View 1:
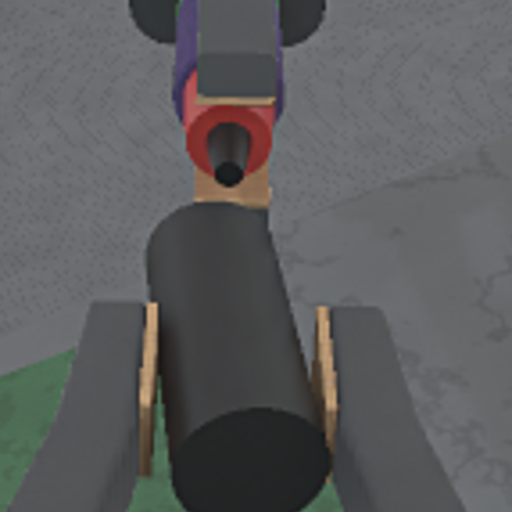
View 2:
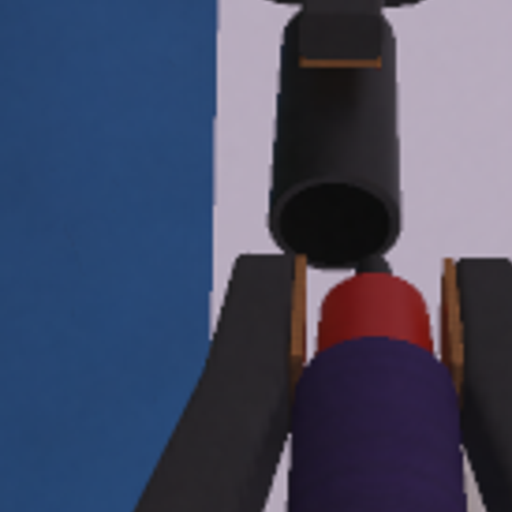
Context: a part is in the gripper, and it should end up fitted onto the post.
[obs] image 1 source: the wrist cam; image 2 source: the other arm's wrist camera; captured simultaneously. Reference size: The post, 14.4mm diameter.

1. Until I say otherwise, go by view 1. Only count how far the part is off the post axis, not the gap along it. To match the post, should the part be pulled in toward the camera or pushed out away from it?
Pulled in
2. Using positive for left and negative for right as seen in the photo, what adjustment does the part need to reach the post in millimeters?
-2.6 mm
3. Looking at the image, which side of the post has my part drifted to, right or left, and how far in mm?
Left, 2.6 mm
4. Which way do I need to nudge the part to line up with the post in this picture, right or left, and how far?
Right, 2.6 mm
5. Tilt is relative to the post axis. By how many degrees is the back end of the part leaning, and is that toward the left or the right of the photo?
7°, toward the right.
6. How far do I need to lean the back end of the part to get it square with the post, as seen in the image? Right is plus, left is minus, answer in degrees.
-7°
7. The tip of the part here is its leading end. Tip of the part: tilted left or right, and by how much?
Left by 7°
